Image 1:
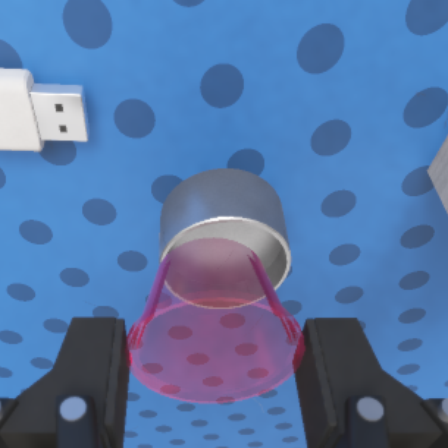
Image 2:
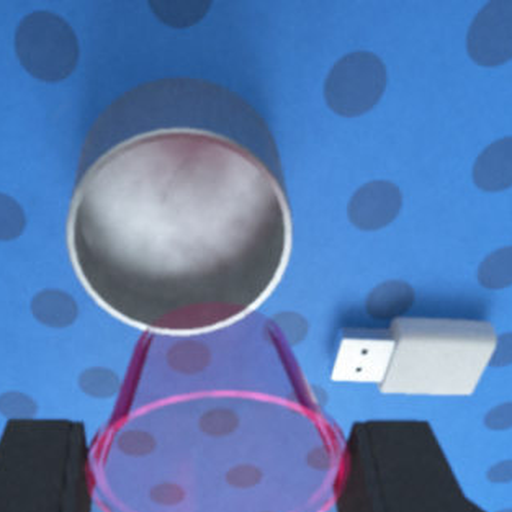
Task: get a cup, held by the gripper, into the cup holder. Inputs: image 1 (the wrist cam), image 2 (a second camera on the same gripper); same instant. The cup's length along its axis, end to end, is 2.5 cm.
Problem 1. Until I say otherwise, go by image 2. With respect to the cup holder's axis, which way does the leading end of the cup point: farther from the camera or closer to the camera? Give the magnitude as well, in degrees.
4 degrees closer

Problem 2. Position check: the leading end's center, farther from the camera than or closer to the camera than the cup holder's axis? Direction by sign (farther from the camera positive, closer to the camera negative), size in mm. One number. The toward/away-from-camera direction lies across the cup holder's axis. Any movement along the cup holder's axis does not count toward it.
13.4

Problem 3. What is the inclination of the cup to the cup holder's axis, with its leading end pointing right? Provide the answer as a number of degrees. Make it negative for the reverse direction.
0

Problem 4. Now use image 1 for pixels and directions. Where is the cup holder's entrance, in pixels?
(224, 269)

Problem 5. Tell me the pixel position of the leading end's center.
(210, 280)

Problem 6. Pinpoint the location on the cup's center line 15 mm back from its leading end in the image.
(212, 325)

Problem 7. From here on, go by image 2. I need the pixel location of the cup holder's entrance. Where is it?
(179, 245)

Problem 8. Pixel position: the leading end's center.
(211, 364)

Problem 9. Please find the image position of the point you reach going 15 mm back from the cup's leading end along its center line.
(214, 432)

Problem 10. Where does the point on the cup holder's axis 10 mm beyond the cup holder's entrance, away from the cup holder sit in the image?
(179, 278)

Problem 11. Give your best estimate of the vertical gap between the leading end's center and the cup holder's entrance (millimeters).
15.8

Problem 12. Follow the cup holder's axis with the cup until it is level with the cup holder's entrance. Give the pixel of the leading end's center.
(208, 309)

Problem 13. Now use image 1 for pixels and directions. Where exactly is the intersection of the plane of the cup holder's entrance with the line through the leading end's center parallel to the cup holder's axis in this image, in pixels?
(207, 236)

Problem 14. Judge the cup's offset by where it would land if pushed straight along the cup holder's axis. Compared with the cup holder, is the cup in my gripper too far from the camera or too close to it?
It's too close to the camera.

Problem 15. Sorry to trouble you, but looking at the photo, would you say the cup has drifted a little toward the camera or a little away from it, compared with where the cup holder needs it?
toward
